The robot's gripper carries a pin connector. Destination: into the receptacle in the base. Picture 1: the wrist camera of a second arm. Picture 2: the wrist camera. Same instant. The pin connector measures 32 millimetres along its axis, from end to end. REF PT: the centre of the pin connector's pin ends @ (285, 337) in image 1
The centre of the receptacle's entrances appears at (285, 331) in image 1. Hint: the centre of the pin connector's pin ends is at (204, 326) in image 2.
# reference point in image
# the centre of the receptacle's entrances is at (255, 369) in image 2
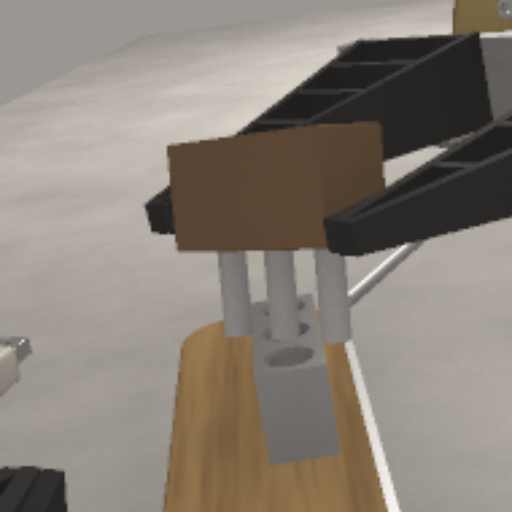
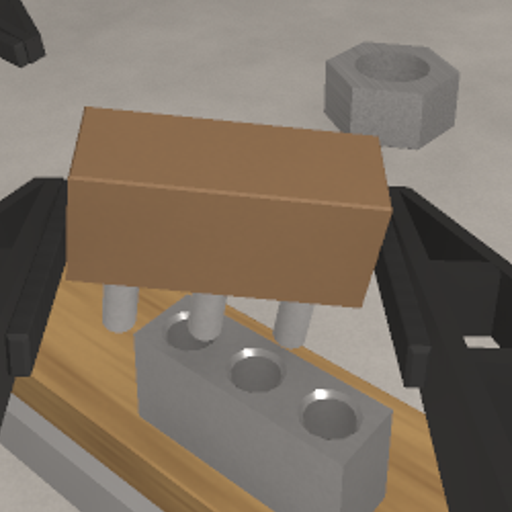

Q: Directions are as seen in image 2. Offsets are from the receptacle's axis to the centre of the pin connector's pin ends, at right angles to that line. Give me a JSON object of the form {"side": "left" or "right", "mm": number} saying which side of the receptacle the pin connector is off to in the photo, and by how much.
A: {"side": "left", "mm": 7.0}
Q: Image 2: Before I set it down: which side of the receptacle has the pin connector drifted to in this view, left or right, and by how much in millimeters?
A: Left, 7.0 millimeters
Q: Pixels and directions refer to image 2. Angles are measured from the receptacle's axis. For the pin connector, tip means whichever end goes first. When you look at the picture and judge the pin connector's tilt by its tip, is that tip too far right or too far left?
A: The tip is too far left.
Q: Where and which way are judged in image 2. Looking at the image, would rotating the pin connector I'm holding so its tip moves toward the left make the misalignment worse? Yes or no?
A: Yes
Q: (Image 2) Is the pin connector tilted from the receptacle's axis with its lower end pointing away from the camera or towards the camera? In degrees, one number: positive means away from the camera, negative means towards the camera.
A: 12
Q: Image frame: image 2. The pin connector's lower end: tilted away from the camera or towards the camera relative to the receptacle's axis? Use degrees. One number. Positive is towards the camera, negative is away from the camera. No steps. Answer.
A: -12
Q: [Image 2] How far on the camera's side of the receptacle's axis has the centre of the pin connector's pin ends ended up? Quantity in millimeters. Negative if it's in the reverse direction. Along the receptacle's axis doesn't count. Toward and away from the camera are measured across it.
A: -6.0
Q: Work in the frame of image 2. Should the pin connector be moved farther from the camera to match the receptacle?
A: No
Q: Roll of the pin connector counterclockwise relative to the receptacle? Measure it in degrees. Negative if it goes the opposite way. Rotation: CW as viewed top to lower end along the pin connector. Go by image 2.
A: 40
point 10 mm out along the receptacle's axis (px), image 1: (276, 275)
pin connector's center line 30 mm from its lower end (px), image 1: (269, 149)
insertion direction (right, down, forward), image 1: [0.14, 0.93, 0.33]
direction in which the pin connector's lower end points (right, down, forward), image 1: [0.08, 0.99, 0.11]
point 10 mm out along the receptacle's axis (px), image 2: (256, 310)
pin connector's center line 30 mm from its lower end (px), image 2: (229, 169)
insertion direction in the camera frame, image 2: [0.02, 0.91, 0.41]
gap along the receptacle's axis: 2.2 mm
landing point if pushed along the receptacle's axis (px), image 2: (204, 339)
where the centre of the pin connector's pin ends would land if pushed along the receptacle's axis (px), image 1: (287, 350)
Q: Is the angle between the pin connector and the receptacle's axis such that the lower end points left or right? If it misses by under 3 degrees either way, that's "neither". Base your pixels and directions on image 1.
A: left
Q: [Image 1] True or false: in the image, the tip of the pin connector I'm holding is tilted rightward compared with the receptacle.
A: False
